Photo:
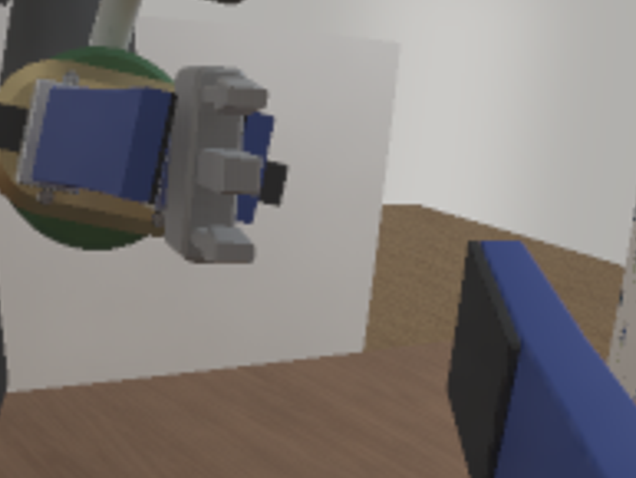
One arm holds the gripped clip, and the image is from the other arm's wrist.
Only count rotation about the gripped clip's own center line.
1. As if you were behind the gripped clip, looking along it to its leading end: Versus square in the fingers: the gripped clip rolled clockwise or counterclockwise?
clockwise

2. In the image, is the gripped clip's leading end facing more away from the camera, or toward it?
toward
